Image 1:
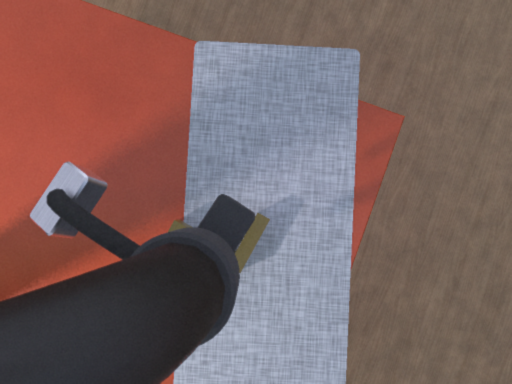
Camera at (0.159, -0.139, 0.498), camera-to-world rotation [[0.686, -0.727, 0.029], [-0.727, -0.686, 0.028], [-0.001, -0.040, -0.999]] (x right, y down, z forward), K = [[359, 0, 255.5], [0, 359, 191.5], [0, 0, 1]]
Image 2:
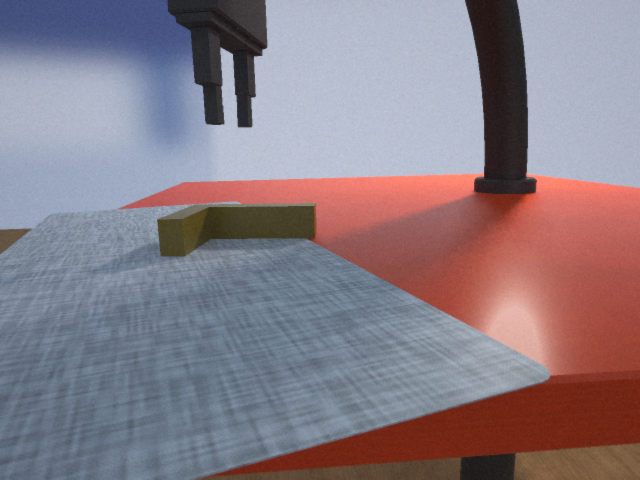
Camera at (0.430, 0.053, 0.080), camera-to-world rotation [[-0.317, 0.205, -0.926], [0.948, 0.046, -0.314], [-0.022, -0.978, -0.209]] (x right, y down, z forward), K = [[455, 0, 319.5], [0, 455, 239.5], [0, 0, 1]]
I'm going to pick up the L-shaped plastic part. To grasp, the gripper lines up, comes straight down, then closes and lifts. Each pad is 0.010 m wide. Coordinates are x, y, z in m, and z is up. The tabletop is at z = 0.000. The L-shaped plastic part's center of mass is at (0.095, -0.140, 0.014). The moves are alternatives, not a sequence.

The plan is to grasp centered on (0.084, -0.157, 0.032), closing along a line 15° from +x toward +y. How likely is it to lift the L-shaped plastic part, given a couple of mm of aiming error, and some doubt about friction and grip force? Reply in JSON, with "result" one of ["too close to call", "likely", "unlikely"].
{"result": "unlikely"}

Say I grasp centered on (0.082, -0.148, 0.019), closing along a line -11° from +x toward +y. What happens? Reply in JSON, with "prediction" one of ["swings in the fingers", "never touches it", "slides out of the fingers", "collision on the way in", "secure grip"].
{"prediction": "collision on the way in"}

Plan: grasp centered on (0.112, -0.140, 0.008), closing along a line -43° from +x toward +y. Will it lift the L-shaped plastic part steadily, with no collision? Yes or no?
No

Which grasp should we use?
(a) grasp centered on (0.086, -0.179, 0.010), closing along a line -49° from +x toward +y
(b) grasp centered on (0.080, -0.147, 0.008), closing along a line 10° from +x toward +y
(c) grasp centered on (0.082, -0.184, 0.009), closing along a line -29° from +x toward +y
(b)

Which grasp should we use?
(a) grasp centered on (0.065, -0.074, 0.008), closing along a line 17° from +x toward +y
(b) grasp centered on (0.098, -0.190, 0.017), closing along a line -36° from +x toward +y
(a)

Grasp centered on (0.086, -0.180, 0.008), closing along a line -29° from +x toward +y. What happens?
A finger catches its edge, and pushes it aside.
